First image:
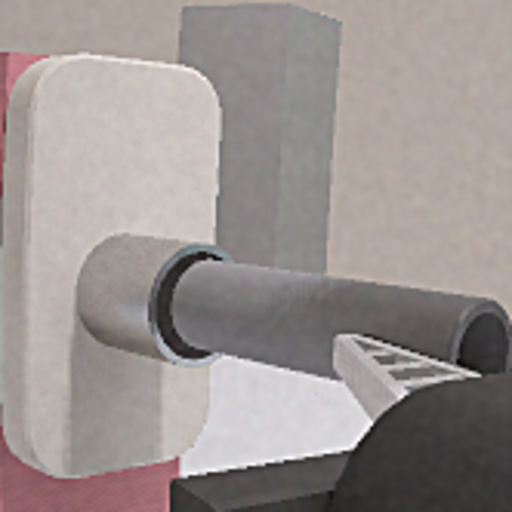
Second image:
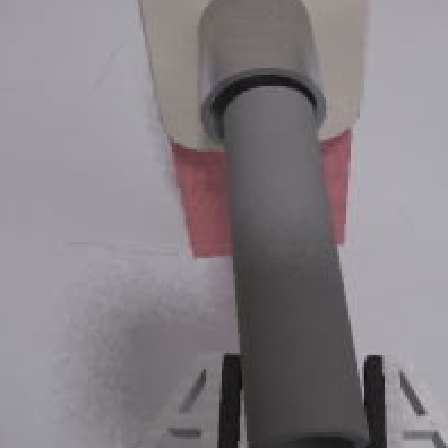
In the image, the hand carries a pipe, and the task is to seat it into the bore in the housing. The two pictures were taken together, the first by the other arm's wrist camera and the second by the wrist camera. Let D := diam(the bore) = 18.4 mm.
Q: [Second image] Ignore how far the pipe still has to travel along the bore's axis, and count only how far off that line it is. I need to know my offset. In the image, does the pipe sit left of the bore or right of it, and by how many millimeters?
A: Right of it, 0.7 mm

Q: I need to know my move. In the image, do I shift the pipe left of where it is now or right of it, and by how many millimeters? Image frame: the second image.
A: Left of it, 0.7 mm

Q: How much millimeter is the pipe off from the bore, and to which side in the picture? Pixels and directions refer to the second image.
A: 0.7 mm to the right
